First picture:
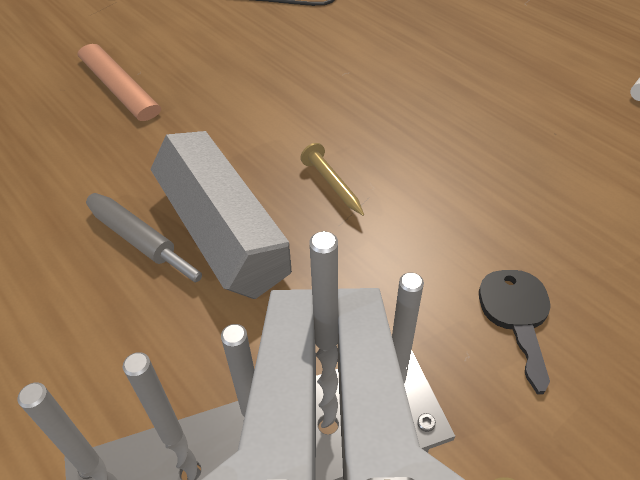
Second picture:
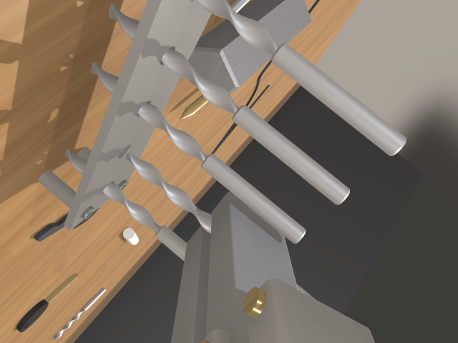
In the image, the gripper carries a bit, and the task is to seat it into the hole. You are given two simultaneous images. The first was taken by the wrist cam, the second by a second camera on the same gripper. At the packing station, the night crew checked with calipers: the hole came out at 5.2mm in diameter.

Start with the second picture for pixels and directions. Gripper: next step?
It's lined up and straight, so push it straight in.
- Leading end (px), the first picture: (328, 421)
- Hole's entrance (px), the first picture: (328, 424)
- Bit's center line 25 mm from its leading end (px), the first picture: (327, 374)
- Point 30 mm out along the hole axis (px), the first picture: (326, 366)
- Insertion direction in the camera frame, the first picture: [0.02, 0.65, 0.76]
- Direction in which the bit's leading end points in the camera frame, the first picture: [0.02, 0.65, 0.76]
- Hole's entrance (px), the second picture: (124, 151)
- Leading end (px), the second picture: (128, 155)
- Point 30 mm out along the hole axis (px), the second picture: (202, 216)
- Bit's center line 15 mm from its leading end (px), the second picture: (167, 187)
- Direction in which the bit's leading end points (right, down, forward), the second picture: [-0.77, -0.63, 0.06]
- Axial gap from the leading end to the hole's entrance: 2 mm
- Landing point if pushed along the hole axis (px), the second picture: (124, 152)
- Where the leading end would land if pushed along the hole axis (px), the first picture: (328, 424)
